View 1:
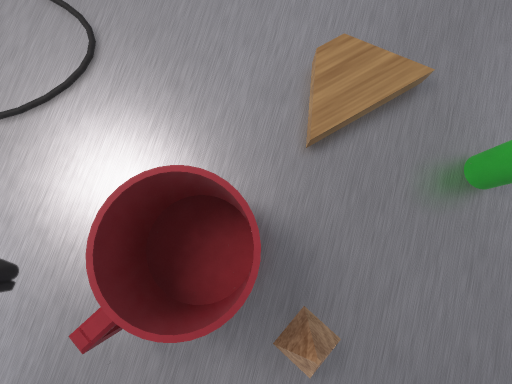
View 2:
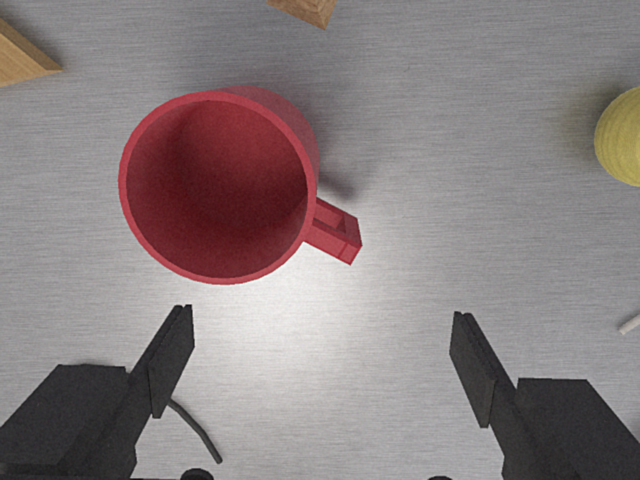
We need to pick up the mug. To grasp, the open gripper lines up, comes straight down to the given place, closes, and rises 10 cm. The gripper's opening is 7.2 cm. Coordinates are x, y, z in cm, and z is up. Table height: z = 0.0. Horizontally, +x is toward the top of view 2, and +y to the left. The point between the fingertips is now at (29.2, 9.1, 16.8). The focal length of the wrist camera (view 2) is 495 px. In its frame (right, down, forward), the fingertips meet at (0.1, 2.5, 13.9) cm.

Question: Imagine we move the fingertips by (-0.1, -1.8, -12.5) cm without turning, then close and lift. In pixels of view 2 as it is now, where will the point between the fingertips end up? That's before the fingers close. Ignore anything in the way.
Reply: (360, 211)

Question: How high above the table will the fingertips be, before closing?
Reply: 4.3 cm

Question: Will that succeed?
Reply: Yes.

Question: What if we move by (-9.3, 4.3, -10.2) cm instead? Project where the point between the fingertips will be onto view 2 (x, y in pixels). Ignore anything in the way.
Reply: (244, 387)

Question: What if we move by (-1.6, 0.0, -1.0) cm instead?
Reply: (322, 360)
